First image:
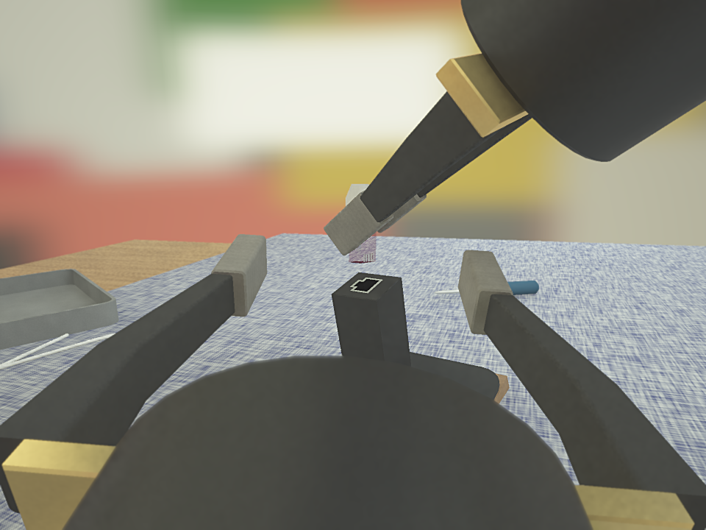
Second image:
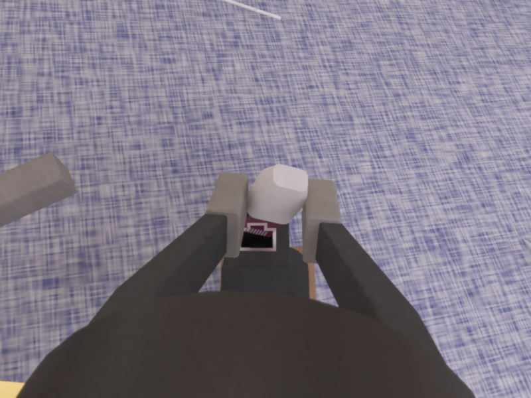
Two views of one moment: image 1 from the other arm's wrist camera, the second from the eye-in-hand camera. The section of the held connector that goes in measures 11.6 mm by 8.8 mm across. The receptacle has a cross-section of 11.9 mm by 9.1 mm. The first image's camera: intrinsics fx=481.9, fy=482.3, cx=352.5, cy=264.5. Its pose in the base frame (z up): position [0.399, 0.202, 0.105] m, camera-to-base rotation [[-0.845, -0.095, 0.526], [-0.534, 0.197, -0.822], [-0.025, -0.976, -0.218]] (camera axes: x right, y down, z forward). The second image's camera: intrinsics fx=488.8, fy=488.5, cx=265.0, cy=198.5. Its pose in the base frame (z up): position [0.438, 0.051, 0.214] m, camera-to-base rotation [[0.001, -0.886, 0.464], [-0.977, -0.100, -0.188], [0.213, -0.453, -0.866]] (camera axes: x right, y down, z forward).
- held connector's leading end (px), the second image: [254, 225]

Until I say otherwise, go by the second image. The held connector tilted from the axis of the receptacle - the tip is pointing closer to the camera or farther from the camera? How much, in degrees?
closer, 1°
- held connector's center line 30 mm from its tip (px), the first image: [363, 194]
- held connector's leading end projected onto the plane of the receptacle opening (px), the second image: [255, 238]
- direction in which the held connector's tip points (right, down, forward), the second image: [-0.33, 0.46, 0.82]
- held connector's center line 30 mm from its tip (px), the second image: [285, 184]

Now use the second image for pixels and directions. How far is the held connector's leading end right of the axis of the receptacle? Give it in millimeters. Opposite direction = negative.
-0.7
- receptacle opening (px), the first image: [366, 285]
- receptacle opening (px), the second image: [257, 239]
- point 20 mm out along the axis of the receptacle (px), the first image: [361, 244]
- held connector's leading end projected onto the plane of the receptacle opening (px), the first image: [365, 285]
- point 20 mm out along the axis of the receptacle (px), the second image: [256, 216]
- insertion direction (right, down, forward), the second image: [0.00, 0.46, 0.89]

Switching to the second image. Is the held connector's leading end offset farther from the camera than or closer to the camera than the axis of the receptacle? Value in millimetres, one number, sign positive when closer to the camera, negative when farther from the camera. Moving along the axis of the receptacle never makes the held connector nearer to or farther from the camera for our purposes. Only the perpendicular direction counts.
-0.3

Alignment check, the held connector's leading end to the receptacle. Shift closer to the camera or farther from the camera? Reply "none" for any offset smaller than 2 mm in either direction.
none

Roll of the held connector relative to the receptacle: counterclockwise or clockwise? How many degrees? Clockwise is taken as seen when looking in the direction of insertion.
clockwise, 4°

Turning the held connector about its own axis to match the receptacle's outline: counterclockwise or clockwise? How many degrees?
counterclockwise, 4°
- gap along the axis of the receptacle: 11.8 mm
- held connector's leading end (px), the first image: [362, 262]

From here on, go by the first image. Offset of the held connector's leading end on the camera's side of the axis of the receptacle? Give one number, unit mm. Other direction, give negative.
0.4
